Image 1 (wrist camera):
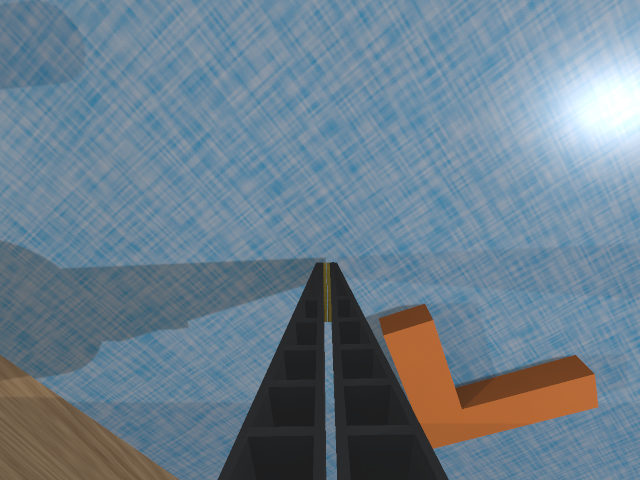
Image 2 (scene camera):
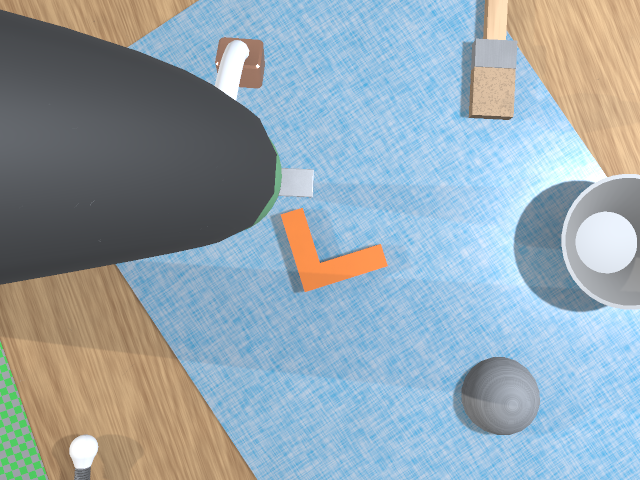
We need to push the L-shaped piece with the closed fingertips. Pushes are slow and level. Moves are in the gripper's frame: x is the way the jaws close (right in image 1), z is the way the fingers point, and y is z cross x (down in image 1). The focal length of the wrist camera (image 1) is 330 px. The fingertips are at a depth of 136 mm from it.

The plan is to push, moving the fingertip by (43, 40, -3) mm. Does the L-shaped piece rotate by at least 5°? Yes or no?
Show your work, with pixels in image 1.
The push goes from (326, 272) to (423, 348).
In image 1, it goes mostly right.
The center of mass is at (469, 388).
The push's line passes through the center of mass.
Pushing right, through the center of mass, slides it with almost no turn.
Answer: No
